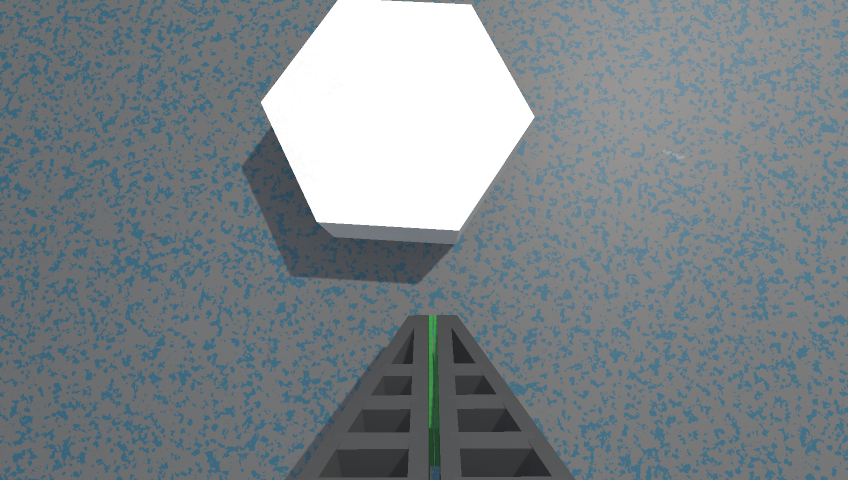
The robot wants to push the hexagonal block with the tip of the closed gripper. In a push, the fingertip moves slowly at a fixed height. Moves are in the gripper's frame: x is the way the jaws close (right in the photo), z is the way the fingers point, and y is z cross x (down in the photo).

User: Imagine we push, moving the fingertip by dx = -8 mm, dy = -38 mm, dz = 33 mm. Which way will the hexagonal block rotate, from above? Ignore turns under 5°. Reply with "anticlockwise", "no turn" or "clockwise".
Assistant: no turn
